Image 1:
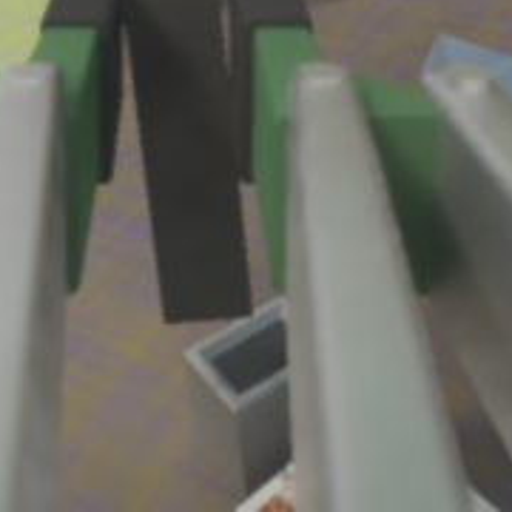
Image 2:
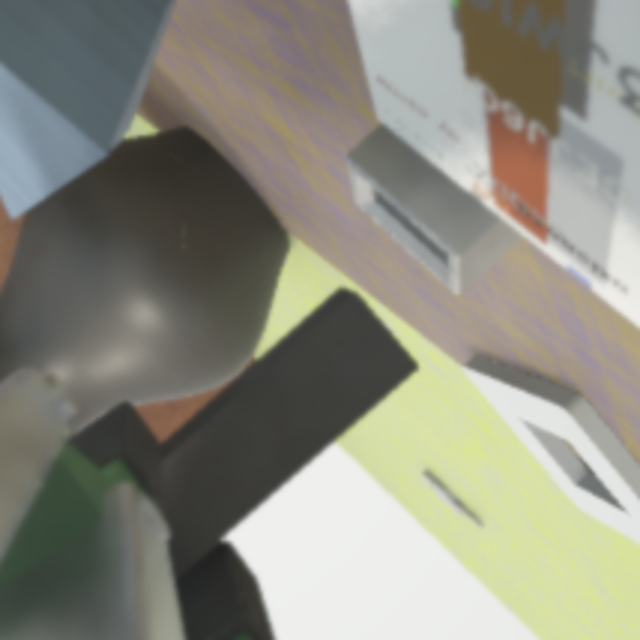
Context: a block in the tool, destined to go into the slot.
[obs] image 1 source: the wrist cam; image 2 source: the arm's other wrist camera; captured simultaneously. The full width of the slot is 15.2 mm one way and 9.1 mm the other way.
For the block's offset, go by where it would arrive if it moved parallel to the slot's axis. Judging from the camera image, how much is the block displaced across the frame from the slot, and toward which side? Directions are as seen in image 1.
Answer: 7.7 mm toward the left
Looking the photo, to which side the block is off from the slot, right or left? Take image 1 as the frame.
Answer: Left
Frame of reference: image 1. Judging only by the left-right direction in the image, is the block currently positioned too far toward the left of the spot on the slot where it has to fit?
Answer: Yes
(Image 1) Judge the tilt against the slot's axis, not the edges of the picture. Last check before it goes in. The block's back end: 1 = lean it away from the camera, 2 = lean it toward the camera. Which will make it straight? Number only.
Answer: 2
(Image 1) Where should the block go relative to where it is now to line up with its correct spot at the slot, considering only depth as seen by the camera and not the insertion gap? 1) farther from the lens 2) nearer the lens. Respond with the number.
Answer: 1
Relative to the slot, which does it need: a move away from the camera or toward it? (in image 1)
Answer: away
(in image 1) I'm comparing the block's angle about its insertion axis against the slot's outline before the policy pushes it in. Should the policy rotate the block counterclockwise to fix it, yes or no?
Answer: Yes.
